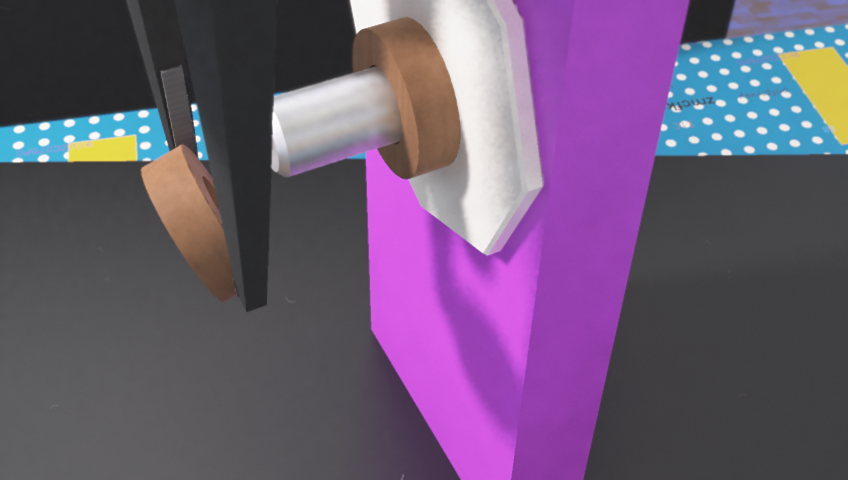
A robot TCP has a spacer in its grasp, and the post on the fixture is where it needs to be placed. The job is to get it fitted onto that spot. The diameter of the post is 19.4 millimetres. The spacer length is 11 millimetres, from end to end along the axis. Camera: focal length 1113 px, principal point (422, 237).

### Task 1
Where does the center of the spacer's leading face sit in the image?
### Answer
(224, 211)

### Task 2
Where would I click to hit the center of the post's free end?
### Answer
(266, 141)

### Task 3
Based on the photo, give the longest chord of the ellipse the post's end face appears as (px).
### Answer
64 px

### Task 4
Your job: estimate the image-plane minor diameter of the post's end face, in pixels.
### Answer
14 px

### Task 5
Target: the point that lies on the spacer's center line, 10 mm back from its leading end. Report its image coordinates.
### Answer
(189, 232)

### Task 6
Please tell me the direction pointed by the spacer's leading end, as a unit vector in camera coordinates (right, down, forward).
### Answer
[0.86, -0.51, 0.03]

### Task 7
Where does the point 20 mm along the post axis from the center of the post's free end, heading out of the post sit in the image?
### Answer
(186, 166)

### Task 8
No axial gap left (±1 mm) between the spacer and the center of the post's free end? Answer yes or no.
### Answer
No

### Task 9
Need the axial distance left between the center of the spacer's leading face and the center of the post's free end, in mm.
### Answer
12.9 mm

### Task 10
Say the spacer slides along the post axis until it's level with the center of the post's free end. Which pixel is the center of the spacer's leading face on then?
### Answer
(273, 195)

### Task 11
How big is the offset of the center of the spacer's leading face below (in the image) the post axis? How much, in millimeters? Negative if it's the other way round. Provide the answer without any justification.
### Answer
13.1

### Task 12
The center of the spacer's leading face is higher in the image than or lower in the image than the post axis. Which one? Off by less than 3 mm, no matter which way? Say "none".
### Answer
Lower

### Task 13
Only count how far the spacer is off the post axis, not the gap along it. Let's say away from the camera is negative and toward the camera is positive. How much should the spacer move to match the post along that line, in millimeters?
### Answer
+12.2 mm

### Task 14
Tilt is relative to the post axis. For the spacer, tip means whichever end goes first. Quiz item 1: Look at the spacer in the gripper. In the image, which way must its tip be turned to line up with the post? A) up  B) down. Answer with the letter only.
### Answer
B

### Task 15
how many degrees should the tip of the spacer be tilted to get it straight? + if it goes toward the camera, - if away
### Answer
-15.3°
